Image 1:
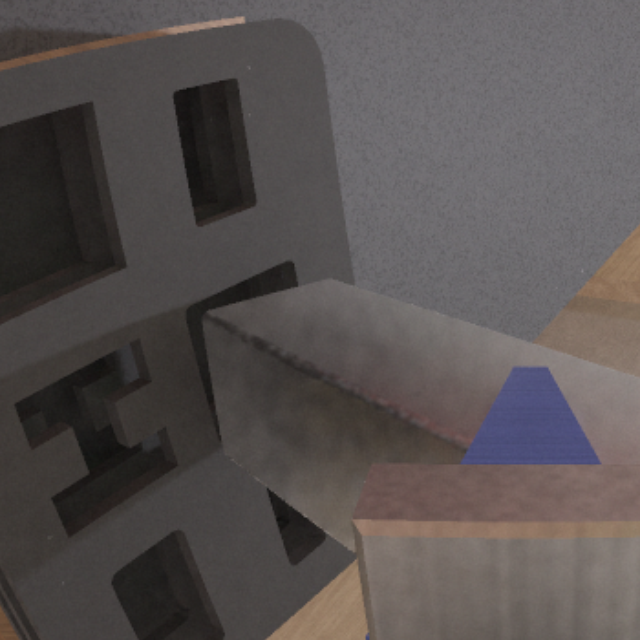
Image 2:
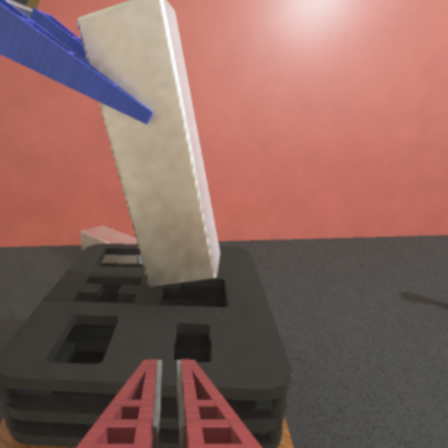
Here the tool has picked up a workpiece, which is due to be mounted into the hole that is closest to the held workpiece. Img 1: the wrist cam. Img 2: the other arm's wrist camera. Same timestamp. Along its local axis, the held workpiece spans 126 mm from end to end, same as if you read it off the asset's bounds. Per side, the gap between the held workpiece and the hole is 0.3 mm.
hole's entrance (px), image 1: (256, 349)
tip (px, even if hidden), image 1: (276, 365)
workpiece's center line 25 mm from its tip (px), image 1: (331, 394)
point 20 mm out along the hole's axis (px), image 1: (308, 361)
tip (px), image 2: (186, 270)
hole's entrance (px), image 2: (194, 291)
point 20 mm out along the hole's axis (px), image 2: (194, 259)
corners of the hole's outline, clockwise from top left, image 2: (164, 277), (224, 278), (228, 307), (158, 305)
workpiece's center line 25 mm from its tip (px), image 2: (177, 228)
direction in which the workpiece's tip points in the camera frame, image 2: [0.22, 0.90, 0.39]
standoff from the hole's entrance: 13.2 mm
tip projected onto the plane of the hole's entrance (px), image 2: (186, 290)
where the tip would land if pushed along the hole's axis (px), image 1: (243, 356)
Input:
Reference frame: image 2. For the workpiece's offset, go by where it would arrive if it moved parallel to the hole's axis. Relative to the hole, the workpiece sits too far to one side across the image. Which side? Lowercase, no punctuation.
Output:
left
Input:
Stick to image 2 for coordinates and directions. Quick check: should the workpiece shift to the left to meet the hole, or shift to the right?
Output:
It should shift to the right.
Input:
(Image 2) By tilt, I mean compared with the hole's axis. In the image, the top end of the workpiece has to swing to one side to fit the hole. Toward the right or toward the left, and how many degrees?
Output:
Toward the right, 13°
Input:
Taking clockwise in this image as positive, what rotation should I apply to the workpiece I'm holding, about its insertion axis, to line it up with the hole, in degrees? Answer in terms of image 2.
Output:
-6°
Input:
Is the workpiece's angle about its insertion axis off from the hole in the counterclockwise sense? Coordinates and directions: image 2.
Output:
No.
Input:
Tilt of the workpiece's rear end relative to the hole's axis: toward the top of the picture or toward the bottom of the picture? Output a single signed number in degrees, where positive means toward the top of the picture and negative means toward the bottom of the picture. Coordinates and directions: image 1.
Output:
-7
